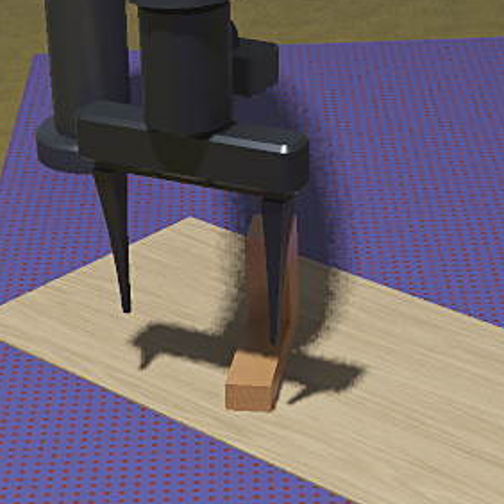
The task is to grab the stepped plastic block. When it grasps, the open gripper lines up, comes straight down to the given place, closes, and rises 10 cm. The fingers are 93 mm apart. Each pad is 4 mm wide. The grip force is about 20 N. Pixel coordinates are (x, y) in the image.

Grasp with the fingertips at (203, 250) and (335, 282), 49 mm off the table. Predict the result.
It's held firmly, and lifts cleanly.
